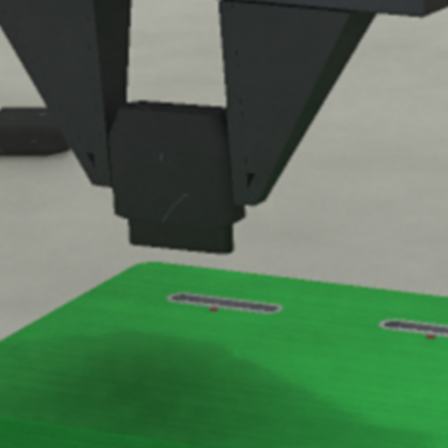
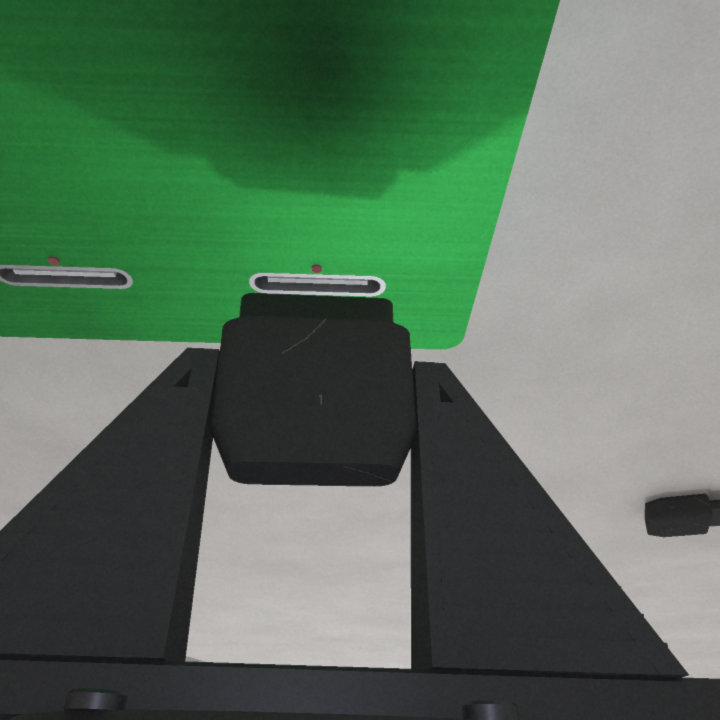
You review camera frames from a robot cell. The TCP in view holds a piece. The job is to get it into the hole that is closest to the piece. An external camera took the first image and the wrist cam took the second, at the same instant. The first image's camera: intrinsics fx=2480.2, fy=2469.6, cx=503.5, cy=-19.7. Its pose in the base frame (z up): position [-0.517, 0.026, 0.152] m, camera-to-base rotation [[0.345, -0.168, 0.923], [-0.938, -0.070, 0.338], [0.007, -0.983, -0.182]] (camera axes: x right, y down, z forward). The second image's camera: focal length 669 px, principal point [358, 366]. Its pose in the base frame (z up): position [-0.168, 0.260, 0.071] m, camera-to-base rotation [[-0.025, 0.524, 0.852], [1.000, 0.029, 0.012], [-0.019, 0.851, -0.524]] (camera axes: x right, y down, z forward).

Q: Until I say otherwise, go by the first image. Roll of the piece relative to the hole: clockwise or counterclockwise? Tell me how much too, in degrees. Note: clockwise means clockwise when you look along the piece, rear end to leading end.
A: clockwise, 3 deg
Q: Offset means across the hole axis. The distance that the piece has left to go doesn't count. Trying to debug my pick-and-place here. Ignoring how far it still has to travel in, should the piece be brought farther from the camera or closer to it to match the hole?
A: Farther
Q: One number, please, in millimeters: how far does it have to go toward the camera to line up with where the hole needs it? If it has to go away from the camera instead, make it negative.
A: -14.0 mm
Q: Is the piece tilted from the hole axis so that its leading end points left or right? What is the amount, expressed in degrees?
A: right, 2 deg
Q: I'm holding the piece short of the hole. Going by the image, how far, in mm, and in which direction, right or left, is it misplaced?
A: 8.7 mm, left
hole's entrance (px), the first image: [224, 303]
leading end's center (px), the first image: [181, 247]
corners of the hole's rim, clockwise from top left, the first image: [168, 299], [178, 293], [280, 306], [271, 312]
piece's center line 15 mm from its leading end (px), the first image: [177, 176]
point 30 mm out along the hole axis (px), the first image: [222, 165]
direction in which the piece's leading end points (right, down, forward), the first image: [0.03, 0.98, 0.19]
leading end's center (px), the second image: [317, 302]
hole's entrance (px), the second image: [317, 284]
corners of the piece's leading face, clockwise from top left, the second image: [241, 291], [392, 297], [389, 312], [243, 307]
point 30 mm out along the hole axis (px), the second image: [308, 424]
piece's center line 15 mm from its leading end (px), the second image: [315, 383]
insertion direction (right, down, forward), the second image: [0.02, -0.85, 0.52]
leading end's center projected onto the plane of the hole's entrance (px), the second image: [322, 225]
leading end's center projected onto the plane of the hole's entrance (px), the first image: [182, 325]
